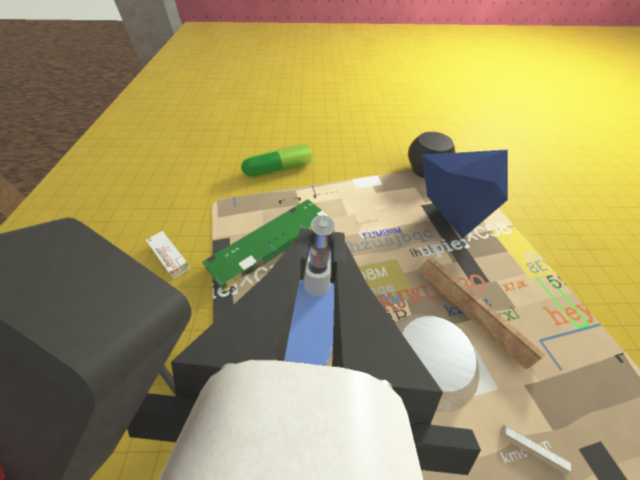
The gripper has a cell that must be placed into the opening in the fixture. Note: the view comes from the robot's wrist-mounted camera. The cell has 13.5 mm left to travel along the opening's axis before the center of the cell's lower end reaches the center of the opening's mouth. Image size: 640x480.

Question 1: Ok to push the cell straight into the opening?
Not yet. Swing the cell's tail end 2.0 degrees left and 10.3 degrees away from the camera, pivoting on its tip. Move the cell 1.2 mm left and 3.4 mm away from the camera. Then push it straight in.
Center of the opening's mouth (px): (317, 265)
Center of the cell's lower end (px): (319, 259)
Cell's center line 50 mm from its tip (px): (323, 224)
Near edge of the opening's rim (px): (317, 274)
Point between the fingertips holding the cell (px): (321, 239)
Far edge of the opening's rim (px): (317, 257)
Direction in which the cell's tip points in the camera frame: [-0.05, 0.47, 0.88]
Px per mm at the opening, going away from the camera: 1.1
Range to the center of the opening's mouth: 22.7 cm
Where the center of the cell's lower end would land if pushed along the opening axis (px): (319, 269)
